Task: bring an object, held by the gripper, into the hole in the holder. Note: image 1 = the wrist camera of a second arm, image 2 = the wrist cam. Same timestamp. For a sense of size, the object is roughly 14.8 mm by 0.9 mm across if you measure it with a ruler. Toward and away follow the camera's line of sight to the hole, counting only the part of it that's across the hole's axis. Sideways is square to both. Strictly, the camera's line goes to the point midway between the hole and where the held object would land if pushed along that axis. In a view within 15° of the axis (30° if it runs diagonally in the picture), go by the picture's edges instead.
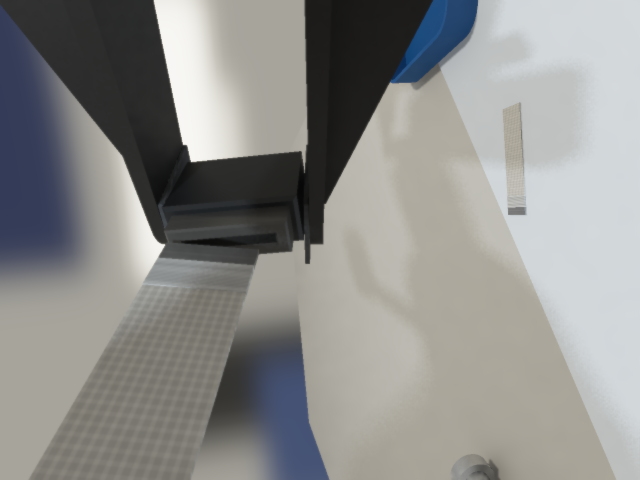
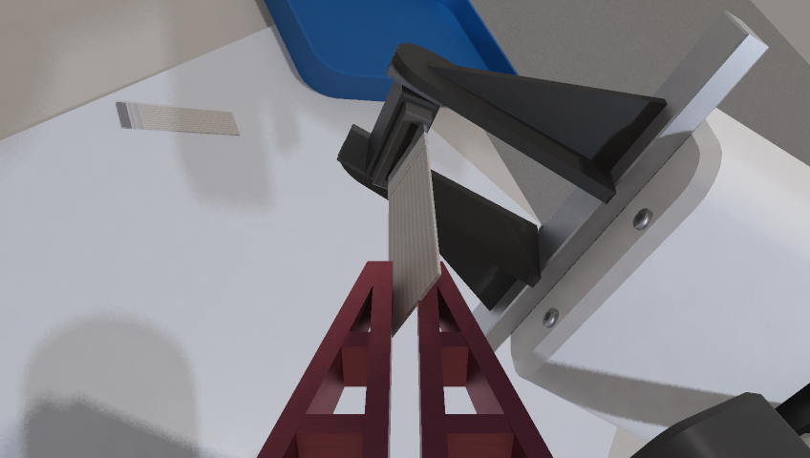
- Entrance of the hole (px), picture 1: [228, 242]
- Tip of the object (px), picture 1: [212, 248]
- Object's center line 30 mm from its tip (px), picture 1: [139, 413]
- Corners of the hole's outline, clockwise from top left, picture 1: [180, 242], [275, 234], [276, 243], [183, 251]
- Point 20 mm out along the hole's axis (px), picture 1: [201, 332]
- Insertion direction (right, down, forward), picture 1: [0.01, -0.57, 0.82]
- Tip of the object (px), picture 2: [407, 152]
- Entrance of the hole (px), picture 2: [401, 154]
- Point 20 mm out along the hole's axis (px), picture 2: [400, 203]
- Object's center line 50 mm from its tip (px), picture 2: [412, 290]
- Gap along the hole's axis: 2 mm
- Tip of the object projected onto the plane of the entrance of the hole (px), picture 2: [407, 147]
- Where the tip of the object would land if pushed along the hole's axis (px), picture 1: [215, 240]
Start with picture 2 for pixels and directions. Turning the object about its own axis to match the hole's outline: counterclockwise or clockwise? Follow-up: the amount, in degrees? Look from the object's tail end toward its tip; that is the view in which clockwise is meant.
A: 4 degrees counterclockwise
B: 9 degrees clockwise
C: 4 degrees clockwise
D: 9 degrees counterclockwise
D
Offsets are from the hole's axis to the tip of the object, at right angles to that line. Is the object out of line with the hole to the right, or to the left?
right
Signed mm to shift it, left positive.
1 mm
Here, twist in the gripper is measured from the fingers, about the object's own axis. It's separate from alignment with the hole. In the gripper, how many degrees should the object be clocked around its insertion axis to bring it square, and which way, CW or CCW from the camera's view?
31° CCW
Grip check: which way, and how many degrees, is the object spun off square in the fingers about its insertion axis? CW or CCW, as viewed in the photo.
CW 31°
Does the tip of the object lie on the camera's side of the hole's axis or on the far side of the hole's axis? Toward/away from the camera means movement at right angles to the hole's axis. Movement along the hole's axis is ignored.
Camera's side
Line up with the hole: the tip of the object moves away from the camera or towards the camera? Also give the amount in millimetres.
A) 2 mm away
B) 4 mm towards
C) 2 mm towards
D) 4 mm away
A
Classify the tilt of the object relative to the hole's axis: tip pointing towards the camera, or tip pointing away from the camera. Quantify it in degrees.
Away, 3 degrees
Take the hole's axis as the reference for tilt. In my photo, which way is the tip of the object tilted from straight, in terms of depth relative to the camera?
Away from the camera
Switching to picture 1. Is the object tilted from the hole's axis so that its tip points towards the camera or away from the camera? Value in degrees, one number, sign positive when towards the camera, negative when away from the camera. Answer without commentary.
+2
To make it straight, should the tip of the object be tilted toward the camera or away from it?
The tip should be tilted 2° away from the camera.
